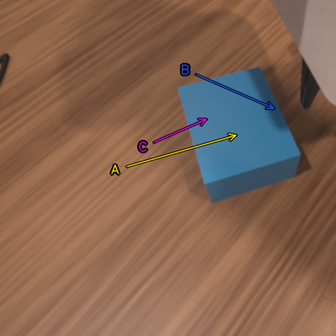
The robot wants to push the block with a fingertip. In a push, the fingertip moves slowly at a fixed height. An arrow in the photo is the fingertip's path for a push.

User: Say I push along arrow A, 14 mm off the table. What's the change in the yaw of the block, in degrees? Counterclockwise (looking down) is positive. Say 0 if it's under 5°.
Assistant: 0
